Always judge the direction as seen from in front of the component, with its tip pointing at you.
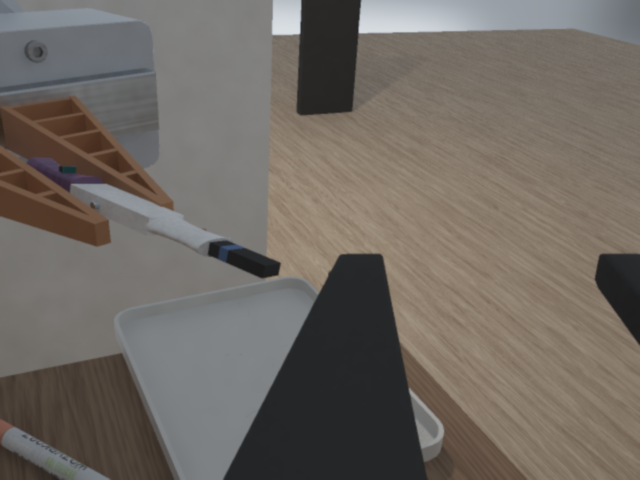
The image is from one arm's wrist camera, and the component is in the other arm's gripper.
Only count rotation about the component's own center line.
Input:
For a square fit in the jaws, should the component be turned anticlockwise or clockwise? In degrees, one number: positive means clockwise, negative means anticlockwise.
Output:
-15
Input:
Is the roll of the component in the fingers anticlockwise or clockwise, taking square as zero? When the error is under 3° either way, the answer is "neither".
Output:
clockwise
